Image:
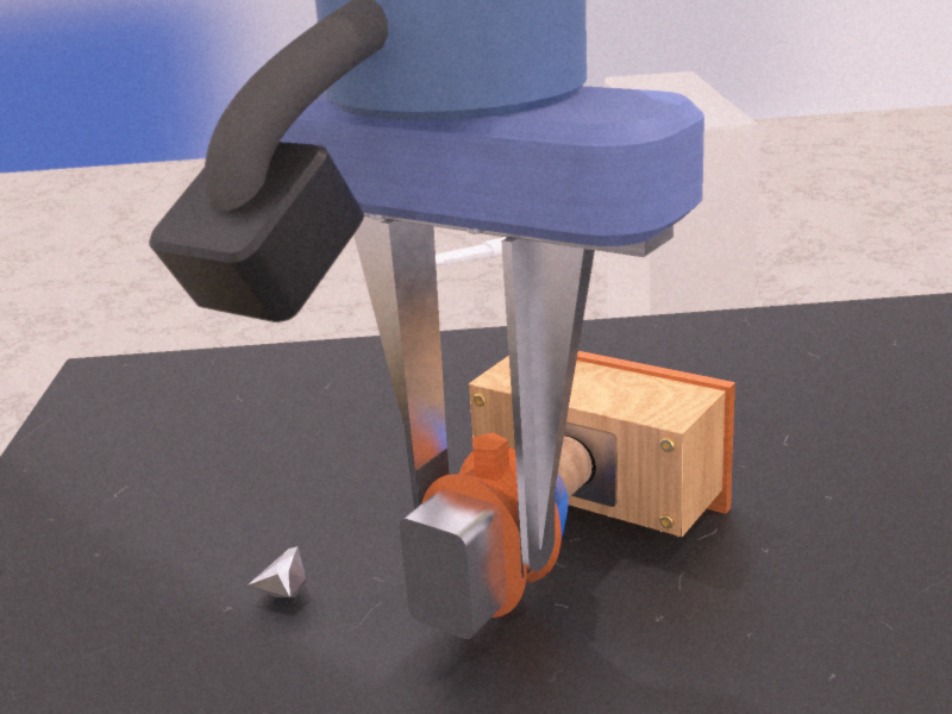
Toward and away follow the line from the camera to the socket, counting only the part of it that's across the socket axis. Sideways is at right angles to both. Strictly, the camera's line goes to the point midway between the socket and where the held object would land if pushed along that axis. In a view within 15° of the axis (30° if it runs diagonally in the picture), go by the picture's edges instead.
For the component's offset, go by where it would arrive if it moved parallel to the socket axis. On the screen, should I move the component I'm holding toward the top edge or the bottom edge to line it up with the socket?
bottom
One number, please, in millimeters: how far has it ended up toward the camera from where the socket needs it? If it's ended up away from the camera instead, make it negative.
+1.0 mm
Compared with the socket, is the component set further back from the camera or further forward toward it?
Further forward
